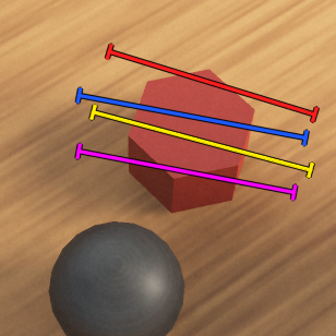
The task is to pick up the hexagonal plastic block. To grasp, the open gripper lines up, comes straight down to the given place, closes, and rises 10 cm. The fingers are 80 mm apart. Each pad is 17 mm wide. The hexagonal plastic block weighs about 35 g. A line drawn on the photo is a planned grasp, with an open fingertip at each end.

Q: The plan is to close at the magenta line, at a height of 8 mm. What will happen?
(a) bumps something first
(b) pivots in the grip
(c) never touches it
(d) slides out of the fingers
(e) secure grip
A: e
